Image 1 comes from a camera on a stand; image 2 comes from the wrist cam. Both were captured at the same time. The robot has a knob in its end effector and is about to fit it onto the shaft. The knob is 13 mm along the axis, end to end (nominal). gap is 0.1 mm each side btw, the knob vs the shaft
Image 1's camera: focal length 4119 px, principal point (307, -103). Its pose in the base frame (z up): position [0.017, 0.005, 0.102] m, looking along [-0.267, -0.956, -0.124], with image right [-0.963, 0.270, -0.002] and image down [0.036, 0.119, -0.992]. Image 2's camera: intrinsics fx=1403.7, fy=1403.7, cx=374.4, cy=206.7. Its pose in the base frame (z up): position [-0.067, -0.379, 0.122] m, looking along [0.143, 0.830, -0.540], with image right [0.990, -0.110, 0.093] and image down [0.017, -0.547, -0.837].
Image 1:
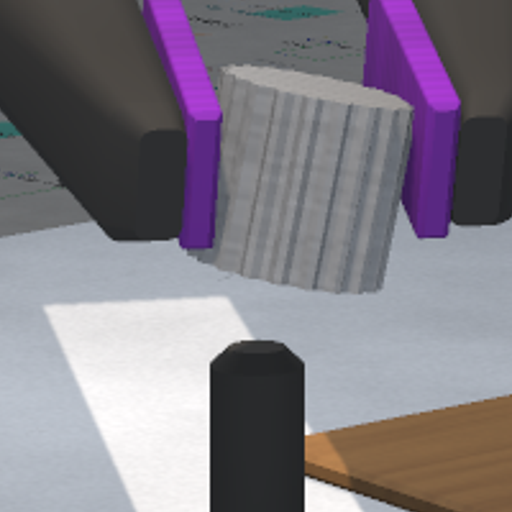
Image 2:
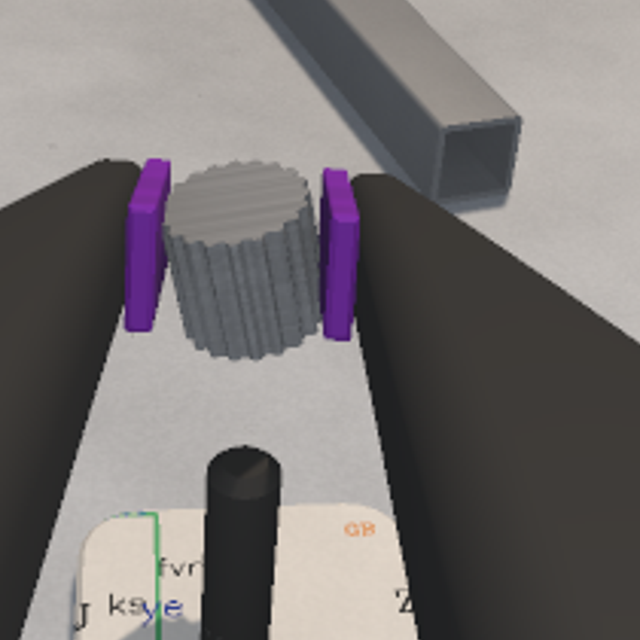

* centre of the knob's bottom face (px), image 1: (283, 269)
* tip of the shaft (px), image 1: (257, 346)
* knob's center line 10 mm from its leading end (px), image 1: (311, 131)
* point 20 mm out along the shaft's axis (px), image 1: (255, 79)
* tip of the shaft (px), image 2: (245, 461)
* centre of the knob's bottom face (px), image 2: (256, 314)
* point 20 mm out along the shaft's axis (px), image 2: (255, 288)
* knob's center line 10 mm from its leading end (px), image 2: (239, 229)
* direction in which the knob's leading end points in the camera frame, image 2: [0.11, 0.83, 0.55]
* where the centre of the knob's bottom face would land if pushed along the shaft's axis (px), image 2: (252, 380)
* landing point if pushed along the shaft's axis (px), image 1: (284, 384)
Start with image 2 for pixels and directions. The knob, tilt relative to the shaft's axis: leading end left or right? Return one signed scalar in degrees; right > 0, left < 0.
11.5
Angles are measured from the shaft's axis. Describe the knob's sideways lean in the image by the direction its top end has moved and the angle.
Left, 11.5°
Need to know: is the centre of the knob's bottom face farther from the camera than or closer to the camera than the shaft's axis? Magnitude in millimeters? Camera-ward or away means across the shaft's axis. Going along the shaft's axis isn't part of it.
farther, 11.7 mm
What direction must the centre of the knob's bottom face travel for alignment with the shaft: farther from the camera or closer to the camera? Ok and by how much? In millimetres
closer, 11.7 mm
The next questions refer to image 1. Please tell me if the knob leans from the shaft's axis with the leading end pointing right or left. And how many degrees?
left, 11.2°
